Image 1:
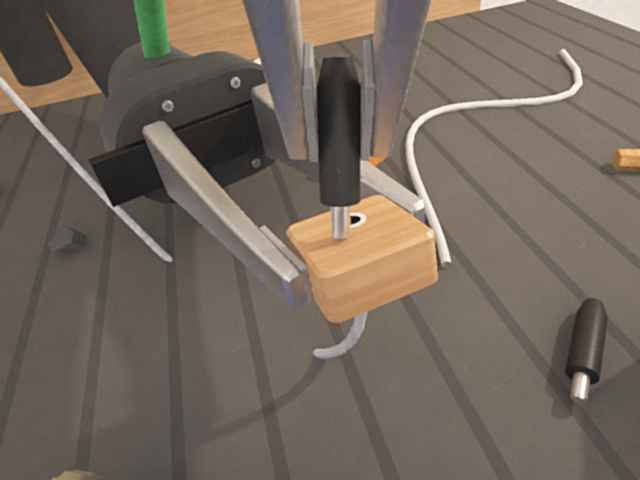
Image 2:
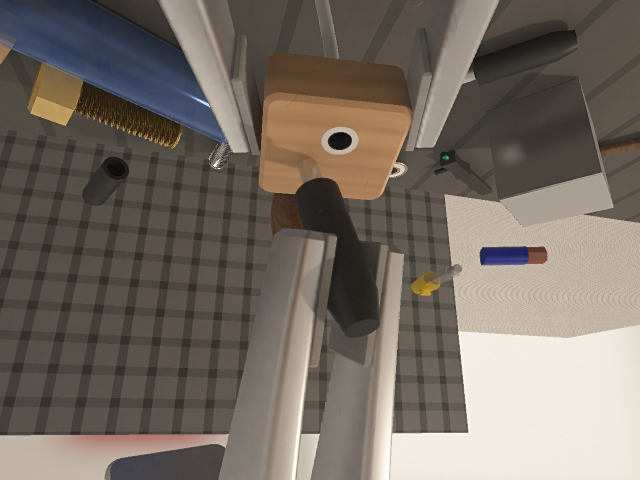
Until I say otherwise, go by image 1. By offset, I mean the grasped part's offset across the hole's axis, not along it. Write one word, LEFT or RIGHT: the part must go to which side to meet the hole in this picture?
RIGHT

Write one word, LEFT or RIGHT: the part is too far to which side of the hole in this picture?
LEFT

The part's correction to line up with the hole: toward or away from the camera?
Away

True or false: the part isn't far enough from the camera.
True

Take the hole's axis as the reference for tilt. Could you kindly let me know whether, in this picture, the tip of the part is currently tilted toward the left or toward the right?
The tip is tilted toward the left.

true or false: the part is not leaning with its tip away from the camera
true
